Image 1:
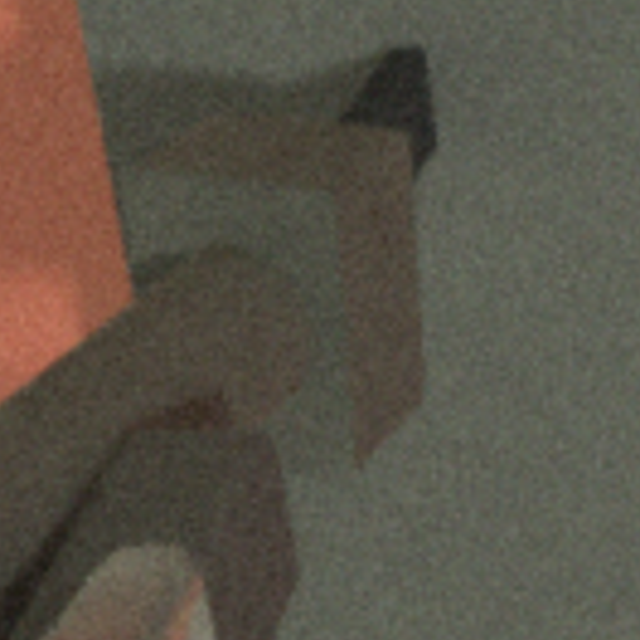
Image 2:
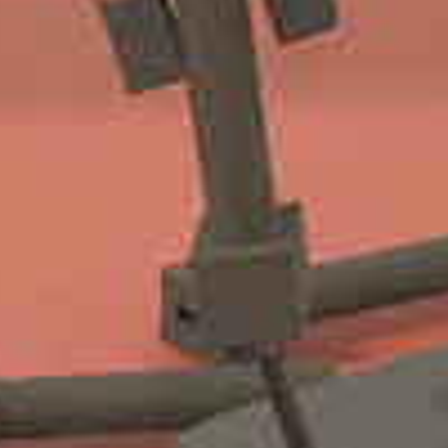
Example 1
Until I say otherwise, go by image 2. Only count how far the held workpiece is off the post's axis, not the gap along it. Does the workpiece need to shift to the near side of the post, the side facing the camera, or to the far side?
near
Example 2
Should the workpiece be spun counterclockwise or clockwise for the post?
Counterclockwise
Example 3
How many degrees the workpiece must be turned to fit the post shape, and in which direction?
4.7° counterclockwise
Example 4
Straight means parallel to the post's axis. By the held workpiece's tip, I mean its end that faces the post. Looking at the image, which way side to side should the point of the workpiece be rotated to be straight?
Right
